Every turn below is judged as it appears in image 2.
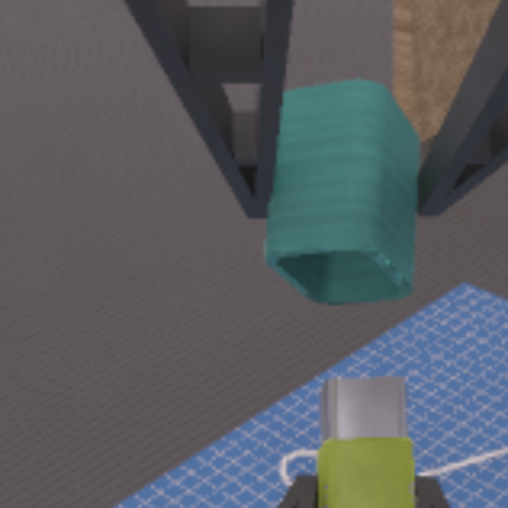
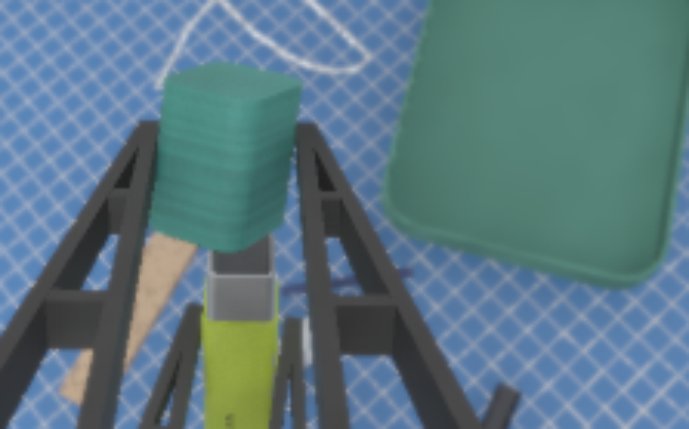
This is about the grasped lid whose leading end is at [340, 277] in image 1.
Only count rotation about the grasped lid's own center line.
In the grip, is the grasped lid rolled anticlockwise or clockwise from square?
Clockwise

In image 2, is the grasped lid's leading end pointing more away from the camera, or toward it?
Away

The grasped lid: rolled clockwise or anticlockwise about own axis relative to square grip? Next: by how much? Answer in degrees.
27 degrees clockwise
